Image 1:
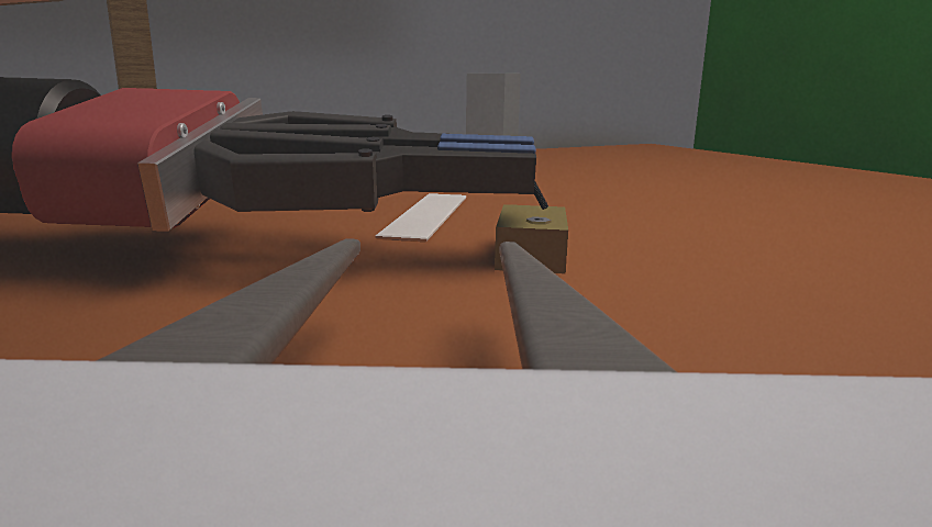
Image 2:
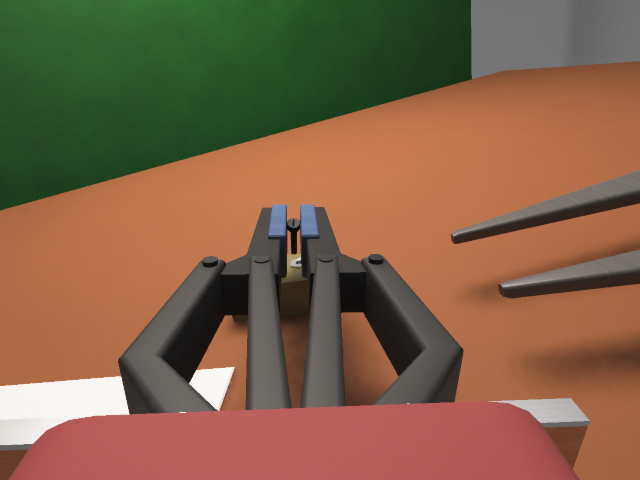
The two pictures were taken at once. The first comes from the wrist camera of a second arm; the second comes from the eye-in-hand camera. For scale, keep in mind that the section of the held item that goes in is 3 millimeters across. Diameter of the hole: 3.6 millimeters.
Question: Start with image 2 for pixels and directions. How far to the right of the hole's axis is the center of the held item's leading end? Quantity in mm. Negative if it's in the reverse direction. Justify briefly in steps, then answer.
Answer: Lower end at (293, 252), hole at (299, 262)
Gap along the axis ≈ 4.3 mm
Pushed straight in, it lands at (295, 260)
Its miss has a component of 3.4 px to the left
Scale that way ≈ 2.17 px/mm
Offset = 3.4 / 2.17 = 1.6 mm
Answer: -1.6

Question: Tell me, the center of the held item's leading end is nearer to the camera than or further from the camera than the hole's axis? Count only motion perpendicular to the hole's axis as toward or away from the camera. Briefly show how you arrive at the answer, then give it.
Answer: Image 2: lower end at (293, 252), hole at (299, 262)
Image 1: lower end at (545, 207), hole at (538, 219)
Let g be the gap along the axis, d the offset away from image 2's camera, and s the offset to the right in image 2
s ≈ -1.6 mm
In image 2 it looks 5.0 mm out along the axis: 0.9 g + 0.45 d = 5.0
In image 1 it looks 2.3 mm across the axis (right is positive): 0.99 d + 0.17 s = 2.3
Solving: g = 4.3 mm, d = 2.6 mm
Answer: further

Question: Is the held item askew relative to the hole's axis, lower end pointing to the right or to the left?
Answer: left

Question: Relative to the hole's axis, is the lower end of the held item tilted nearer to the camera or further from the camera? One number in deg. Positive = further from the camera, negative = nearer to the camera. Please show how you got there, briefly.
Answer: If it were straight, the held item would be seen about 65° from end-on
It's seen about 34° from end-on
Its top leans 65 - 34 = 31° nearer to the camera, so its lower end points further from the camera
Answer: 31
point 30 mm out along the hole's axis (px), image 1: (542, 139)
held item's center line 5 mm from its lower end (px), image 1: (539, 196)
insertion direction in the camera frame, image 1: [-0.02, 0.96, 0.28]
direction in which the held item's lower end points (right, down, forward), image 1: [0.49, 0.79, 0.37]
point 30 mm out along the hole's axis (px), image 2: (287, 200)
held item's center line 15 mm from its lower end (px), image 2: (293, 232)
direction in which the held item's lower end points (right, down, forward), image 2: [-0.04, 0.59, 0.81]
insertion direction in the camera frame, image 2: [0.16, 0.90, 0.41]
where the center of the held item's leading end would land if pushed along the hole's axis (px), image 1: (544, 218)
